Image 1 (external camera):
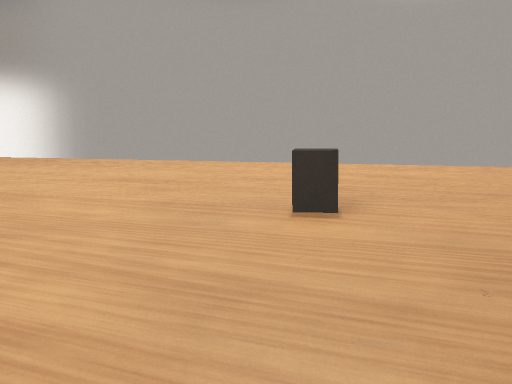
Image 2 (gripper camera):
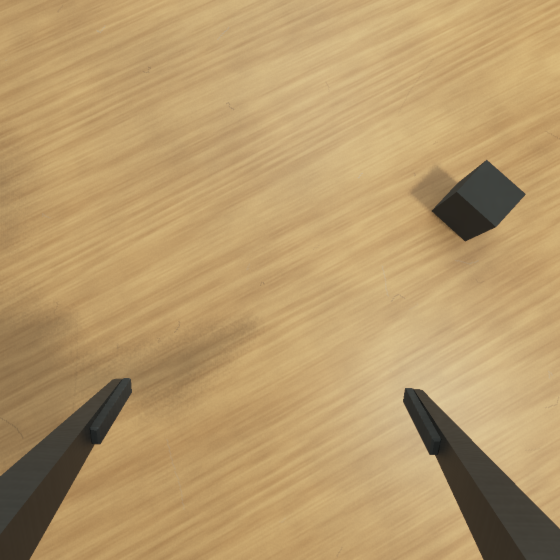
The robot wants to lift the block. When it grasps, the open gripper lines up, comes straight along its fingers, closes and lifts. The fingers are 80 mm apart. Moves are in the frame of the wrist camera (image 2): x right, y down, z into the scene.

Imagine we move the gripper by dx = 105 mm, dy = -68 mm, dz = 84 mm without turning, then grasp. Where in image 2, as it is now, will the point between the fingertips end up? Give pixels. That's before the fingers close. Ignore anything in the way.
[481, 209]

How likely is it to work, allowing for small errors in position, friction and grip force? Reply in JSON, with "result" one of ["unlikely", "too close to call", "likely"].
{"result": "unlikely"}
